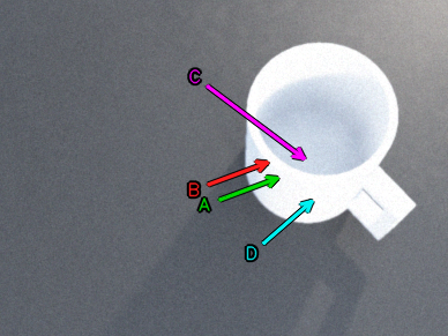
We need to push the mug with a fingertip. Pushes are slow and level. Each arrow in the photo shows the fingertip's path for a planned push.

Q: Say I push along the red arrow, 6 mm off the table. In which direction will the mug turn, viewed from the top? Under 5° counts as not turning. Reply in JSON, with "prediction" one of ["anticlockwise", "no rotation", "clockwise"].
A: {"prediction": "clockwise"}
